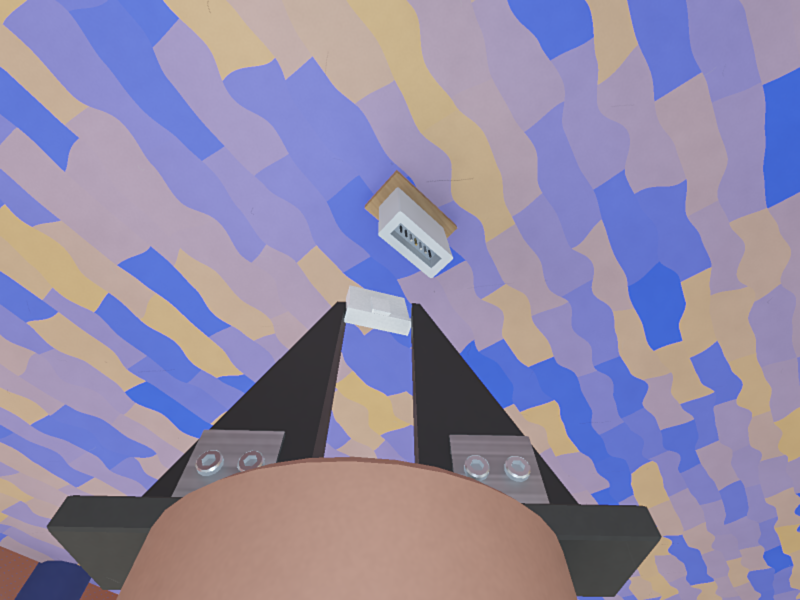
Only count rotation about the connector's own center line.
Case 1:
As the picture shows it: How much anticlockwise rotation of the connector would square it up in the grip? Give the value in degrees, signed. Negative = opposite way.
+16
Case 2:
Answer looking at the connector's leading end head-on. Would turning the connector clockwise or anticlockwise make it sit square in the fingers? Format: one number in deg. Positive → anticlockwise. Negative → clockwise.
-16
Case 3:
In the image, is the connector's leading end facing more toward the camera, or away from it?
away
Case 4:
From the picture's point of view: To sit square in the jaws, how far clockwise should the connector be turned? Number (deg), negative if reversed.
-16
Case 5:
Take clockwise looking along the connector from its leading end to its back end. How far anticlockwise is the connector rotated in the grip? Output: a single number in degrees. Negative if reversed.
+16
